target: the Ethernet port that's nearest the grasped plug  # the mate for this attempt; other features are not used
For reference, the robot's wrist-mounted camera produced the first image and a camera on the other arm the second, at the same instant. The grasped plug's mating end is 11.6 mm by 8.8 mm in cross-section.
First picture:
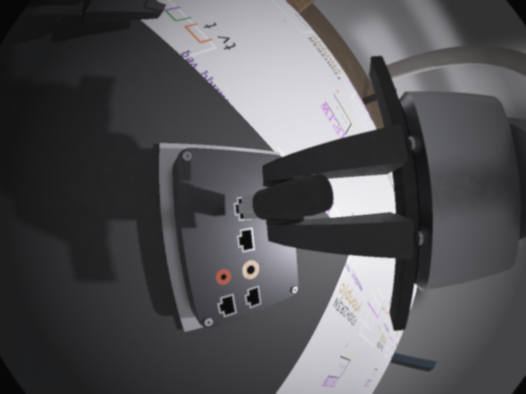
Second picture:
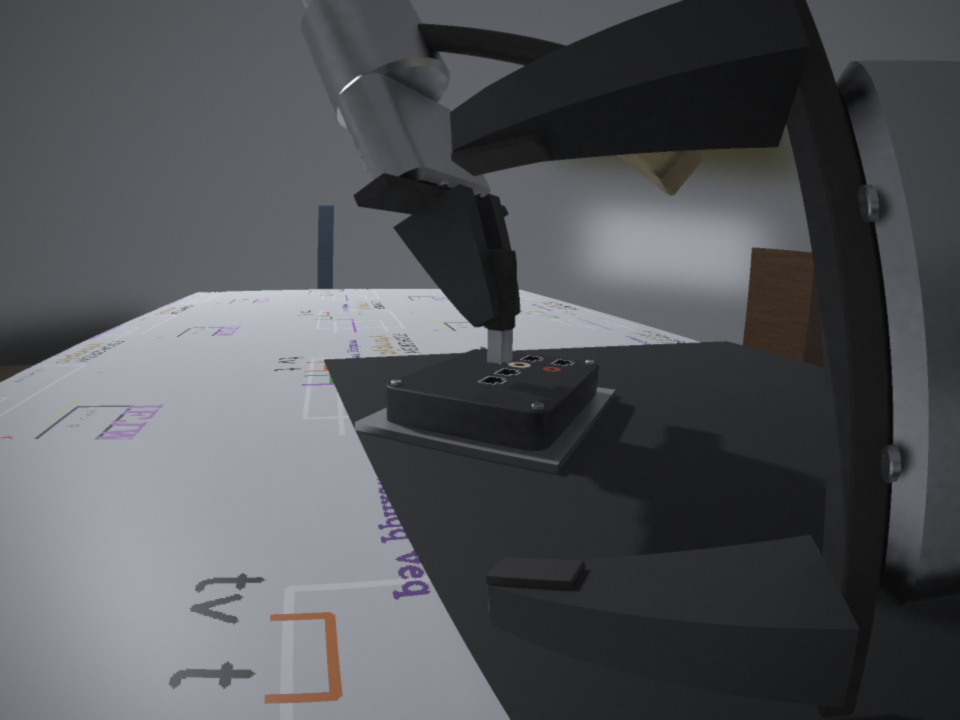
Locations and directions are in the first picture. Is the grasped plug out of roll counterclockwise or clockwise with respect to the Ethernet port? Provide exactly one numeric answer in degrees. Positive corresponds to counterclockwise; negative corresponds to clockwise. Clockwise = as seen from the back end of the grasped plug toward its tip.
0
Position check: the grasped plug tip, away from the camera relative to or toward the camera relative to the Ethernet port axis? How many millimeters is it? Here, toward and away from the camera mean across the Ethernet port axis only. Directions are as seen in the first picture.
toward, 3.2 mm
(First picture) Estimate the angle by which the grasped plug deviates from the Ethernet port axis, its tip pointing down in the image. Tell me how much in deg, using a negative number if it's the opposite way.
3
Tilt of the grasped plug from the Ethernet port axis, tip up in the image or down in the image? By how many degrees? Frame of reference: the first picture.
down, 3°
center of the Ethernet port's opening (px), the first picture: (244, 208)
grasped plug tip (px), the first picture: (247, 208)
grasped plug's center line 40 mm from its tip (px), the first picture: (303, 196)
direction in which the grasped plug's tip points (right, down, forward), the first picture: [-0.59, 0.13, 0.80]
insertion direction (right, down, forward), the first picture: [-0.59, 0.09, 0.80]
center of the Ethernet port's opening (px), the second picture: (491, 380)
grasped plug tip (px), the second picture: (498, 360)
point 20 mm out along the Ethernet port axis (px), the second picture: (493, 337)
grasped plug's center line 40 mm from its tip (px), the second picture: (501, 271)
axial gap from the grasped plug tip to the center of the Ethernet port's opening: 9.8 mm
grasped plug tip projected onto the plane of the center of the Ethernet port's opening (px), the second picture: (497, 381)
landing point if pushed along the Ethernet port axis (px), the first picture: (239, 209)
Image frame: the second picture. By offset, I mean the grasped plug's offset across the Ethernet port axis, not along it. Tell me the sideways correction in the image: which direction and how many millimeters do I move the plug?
Left, 2.9 mm
